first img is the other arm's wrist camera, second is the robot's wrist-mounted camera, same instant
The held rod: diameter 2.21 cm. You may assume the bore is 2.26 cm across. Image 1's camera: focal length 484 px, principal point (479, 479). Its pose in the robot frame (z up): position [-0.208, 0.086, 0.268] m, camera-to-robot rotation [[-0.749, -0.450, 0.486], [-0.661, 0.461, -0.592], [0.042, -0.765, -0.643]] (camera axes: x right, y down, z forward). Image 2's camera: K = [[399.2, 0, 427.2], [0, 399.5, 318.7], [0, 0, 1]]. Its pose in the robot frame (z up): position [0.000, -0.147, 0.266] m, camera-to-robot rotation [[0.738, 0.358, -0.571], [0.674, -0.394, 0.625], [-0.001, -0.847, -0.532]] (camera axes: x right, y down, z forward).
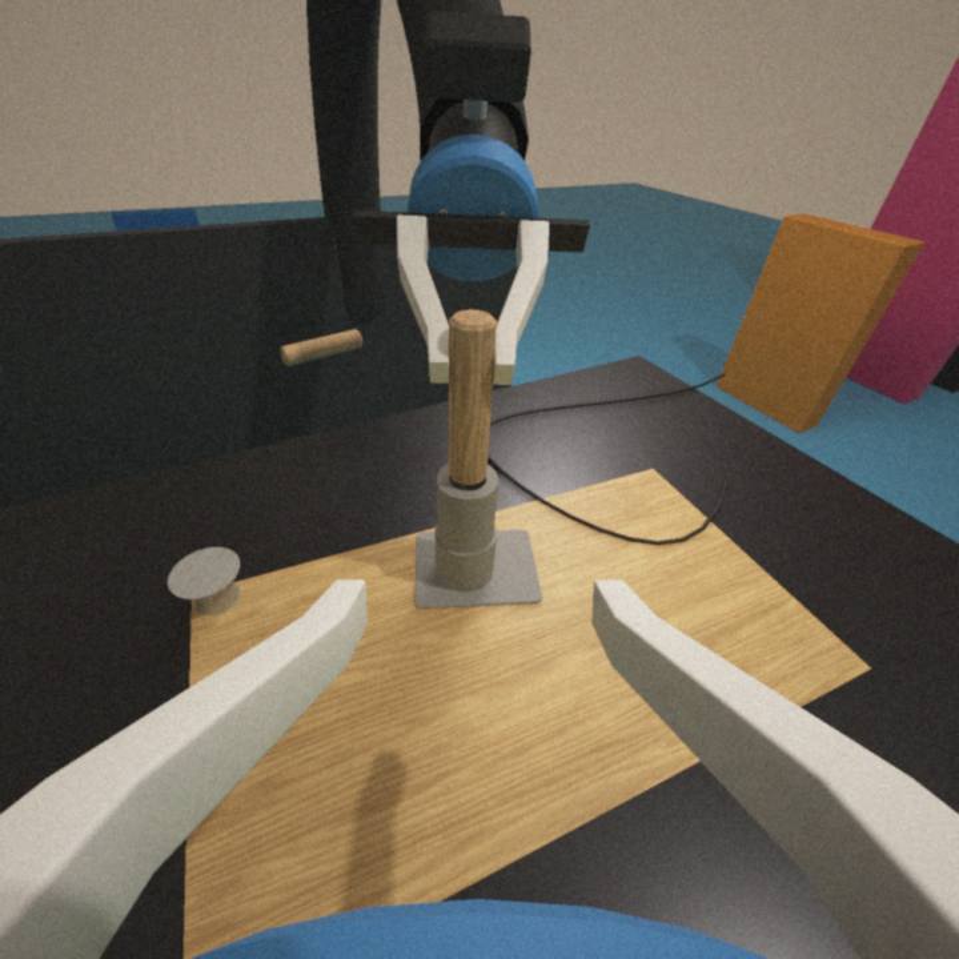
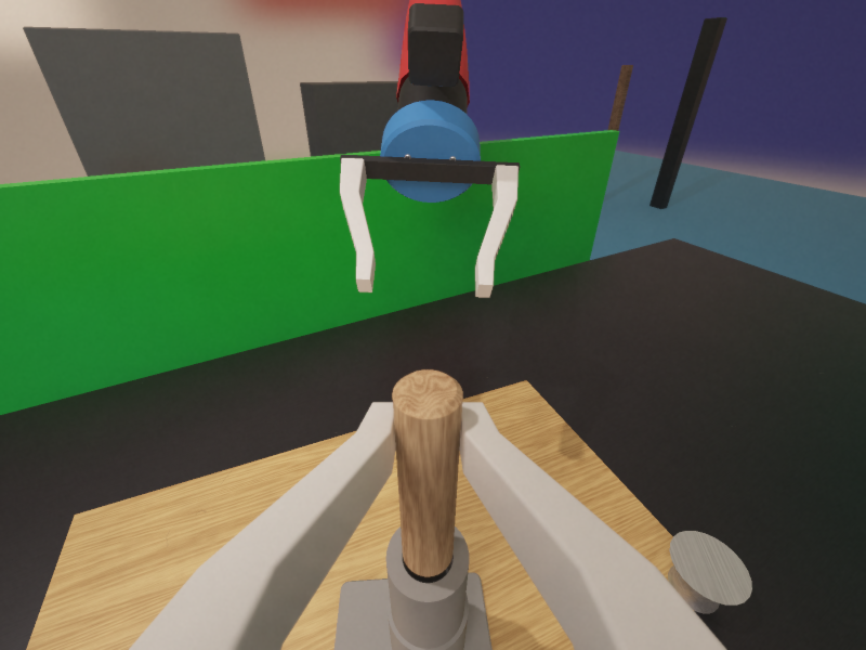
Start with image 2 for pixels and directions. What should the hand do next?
It's lined up and straight, so push it straight in.
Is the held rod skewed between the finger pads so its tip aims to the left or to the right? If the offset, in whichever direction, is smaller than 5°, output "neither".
neither
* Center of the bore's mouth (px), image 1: (467, 478)
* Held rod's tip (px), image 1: (467, 475)
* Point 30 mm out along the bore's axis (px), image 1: (469, 436)
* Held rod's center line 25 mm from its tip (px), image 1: (469, 440)
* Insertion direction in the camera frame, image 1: [-0.04, 0.76, 0.64]
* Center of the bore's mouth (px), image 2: (427, 555)
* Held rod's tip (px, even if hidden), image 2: (427, 551)
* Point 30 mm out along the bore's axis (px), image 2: (427, 515)
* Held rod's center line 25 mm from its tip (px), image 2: (427, 518)
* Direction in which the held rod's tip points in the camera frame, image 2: [0.00, 0.85, 0.53]
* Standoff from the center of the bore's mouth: 2.7 mm
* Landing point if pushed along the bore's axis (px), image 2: (427, 555)
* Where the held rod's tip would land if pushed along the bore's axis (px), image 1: (467, 478)
